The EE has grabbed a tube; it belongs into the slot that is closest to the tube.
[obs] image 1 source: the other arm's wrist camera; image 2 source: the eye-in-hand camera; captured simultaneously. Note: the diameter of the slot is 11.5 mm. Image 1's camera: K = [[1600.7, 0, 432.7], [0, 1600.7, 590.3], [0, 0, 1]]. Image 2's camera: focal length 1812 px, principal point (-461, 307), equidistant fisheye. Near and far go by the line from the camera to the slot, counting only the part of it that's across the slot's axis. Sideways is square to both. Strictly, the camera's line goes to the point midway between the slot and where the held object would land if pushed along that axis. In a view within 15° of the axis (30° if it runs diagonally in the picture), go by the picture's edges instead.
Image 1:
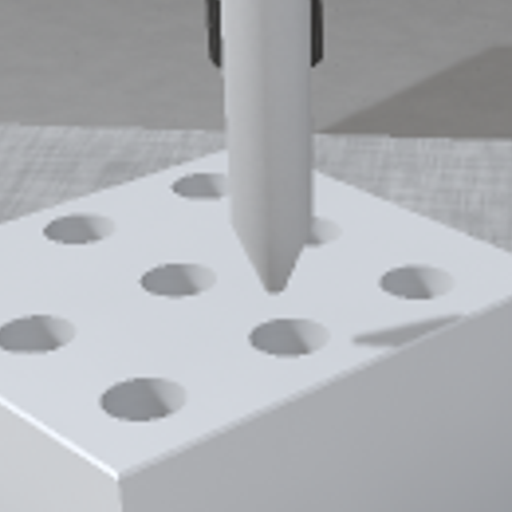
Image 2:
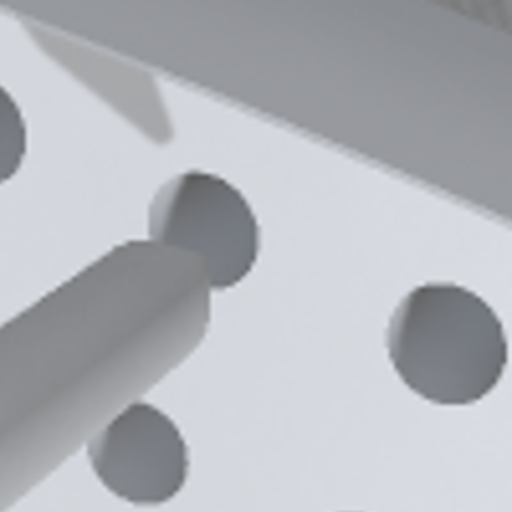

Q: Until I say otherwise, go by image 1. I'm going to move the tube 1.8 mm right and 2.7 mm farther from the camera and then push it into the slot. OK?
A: Yes. It's already straight, so go ahead.
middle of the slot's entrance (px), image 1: (289, 336)
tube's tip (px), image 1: (274, 288)
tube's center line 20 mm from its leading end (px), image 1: (269, 147)
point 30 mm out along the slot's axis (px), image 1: (280, 129)
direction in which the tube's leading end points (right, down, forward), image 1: [-0.03, 0.79, 0.61]
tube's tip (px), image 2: (196, 266)
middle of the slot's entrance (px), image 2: (202, 231)
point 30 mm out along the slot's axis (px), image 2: (52, 349)
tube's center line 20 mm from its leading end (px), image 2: (96, 344)
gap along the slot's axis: 8.8 mm
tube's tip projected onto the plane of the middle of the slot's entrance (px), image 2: (234, 235)
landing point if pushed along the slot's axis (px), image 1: (277, 346)

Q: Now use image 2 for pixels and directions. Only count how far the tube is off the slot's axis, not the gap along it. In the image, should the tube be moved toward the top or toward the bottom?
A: Top

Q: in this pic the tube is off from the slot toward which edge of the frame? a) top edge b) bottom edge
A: b
